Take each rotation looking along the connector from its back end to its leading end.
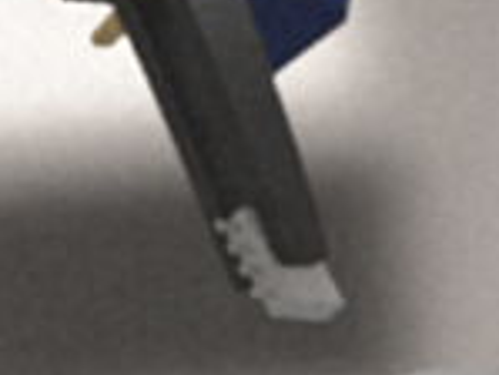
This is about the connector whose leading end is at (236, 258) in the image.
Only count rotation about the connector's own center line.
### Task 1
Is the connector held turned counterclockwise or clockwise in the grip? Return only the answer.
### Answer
clockwise

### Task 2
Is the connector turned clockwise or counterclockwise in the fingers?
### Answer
clockwise
